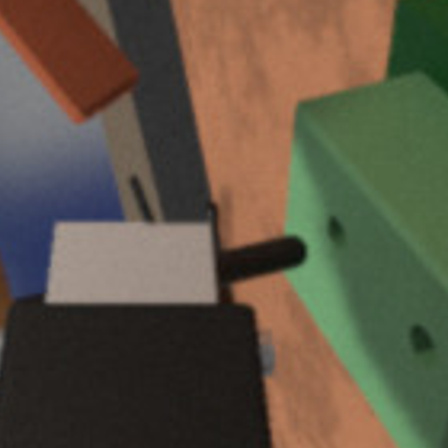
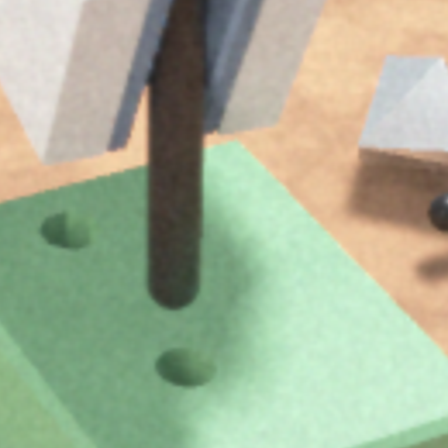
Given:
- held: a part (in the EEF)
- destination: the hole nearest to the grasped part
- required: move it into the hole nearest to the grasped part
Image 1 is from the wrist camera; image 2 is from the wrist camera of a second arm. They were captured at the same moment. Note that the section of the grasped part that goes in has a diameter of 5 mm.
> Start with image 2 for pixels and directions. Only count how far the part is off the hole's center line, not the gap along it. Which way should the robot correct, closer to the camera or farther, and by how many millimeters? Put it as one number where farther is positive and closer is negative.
-0.9 mm
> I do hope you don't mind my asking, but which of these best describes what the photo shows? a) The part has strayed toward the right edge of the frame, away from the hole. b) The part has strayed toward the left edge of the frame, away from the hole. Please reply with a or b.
b
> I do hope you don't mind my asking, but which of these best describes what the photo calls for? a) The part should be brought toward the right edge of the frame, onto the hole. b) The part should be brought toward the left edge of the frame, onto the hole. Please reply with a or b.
a
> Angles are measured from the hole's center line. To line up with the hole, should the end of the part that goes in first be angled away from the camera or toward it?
toward
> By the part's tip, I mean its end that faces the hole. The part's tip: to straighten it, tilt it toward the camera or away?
Toward, by 2.2°.
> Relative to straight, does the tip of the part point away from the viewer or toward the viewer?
away
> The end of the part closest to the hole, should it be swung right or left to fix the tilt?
It should be swung left.
